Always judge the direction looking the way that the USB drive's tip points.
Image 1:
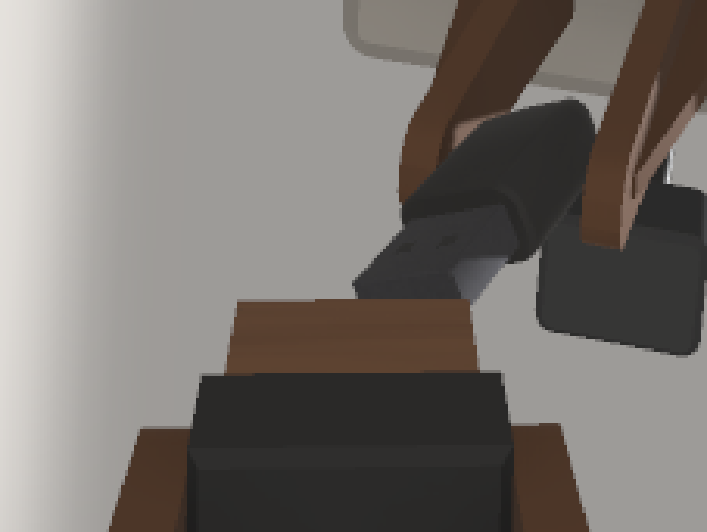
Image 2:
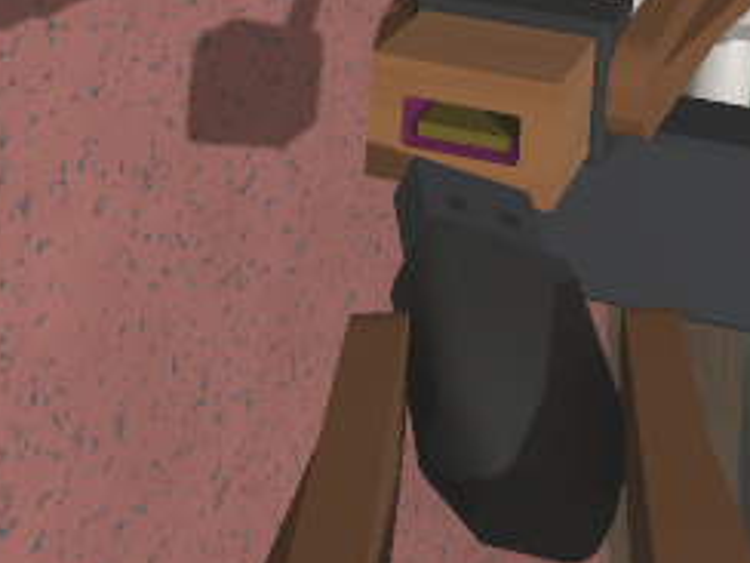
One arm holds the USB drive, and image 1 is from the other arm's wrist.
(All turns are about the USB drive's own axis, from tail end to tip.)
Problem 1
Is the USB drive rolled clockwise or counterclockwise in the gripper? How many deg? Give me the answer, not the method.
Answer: 27 degrees clockwise
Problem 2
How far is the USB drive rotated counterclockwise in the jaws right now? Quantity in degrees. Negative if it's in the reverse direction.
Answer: -27
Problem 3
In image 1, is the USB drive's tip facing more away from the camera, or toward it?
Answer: Toward
